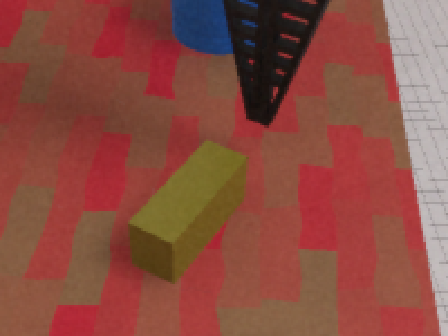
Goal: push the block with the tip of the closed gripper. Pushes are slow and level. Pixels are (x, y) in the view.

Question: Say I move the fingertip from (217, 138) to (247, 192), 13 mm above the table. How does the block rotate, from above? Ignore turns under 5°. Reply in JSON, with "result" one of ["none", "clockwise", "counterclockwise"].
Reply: {"result": "clockwise"}
